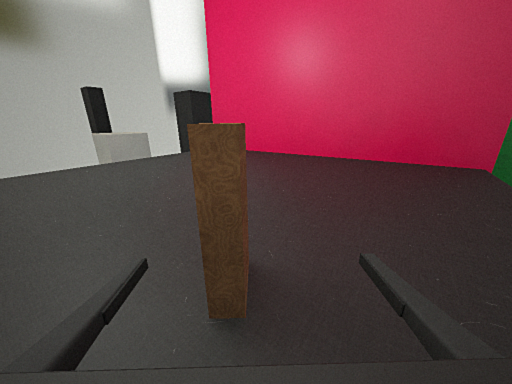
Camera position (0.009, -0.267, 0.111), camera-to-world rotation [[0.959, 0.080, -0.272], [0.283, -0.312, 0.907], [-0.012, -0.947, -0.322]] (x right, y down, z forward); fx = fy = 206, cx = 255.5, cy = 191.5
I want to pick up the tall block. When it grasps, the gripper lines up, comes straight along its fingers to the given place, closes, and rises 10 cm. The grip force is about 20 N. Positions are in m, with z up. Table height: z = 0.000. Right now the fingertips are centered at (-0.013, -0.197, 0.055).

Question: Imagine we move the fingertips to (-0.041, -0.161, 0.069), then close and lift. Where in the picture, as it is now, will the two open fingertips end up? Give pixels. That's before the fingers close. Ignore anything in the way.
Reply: (152, 198) and (302, 195)

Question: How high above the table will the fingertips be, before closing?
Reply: 0.069 m

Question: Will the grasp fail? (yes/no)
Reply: no

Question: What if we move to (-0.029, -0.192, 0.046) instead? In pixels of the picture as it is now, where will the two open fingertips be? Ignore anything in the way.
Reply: (131, 267) and (320, 263)

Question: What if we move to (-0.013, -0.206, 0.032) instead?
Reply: (140, 324) and (354, 318)
